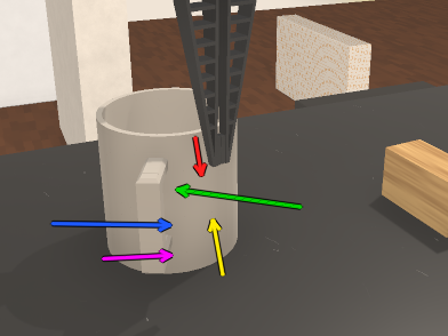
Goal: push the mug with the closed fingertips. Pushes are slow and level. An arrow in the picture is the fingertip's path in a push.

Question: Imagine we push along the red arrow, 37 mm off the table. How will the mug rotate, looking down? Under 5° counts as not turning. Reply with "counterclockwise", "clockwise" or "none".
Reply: clockwise
